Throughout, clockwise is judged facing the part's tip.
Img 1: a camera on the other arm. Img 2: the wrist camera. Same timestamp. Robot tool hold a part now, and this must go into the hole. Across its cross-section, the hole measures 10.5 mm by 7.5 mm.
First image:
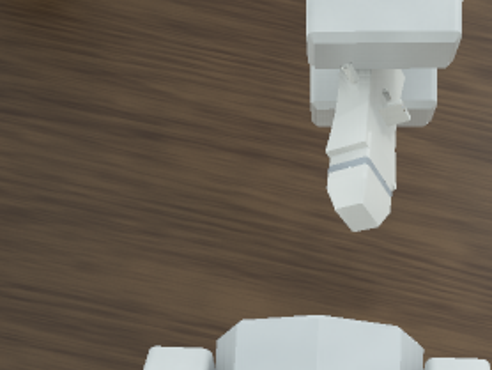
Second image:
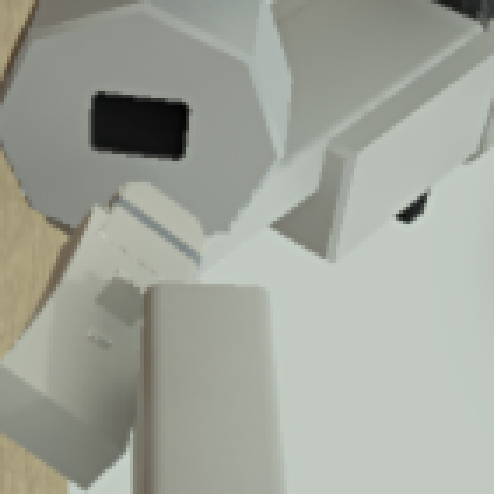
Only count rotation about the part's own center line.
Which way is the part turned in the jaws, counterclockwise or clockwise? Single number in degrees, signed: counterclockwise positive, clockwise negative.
30
